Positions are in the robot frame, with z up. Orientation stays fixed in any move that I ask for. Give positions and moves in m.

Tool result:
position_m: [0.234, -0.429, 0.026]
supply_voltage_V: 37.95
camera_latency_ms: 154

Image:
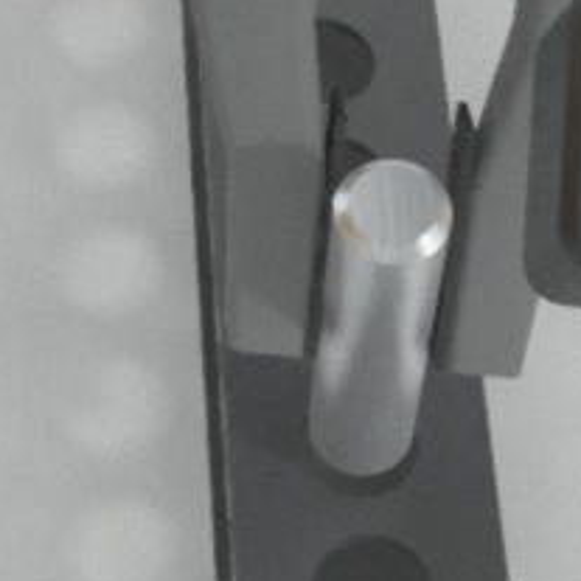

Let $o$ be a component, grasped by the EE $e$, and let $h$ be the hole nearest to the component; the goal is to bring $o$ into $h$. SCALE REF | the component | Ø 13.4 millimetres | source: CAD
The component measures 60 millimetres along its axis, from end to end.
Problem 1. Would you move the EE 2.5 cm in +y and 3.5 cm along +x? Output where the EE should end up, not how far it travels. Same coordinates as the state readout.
[0.269, -0.404, 0.026]
